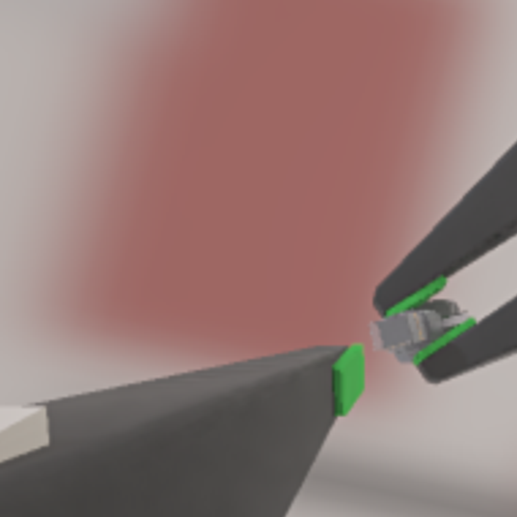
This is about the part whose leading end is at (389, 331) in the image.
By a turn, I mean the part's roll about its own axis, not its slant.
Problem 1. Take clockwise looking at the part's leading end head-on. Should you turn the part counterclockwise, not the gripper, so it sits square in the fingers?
yes

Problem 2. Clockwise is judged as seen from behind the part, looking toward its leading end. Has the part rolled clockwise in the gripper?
no

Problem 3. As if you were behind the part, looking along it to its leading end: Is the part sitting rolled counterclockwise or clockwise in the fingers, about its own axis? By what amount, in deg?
counterclockwise, 20.3 deg
